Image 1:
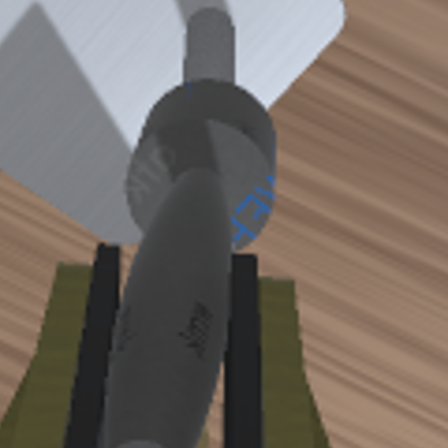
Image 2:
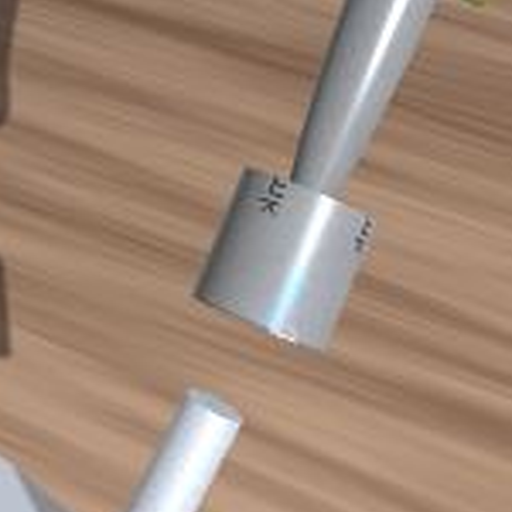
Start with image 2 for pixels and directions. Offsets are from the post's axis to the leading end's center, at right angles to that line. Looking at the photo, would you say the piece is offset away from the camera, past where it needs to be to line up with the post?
Yes
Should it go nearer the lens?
Yes
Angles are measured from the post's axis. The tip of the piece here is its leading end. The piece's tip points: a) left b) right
b
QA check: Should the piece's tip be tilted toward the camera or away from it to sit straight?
The tip should be tilted 10° away from the camera.
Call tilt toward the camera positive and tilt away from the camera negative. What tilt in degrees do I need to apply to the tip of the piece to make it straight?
-10°
